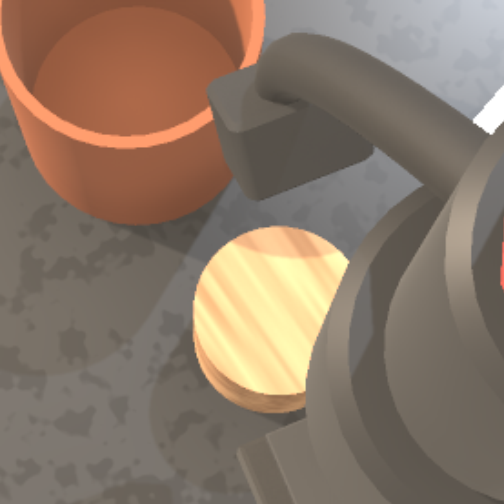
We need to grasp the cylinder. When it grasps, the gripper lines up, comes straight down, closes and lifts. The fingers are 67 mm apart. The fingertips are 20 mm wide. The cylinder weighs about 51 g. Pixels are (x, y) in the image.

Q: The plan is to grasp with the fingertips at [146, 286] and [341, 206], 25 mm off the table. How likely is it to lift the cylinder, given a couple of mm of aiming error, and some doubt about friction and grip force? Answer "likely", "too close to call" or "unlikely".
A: unlikely
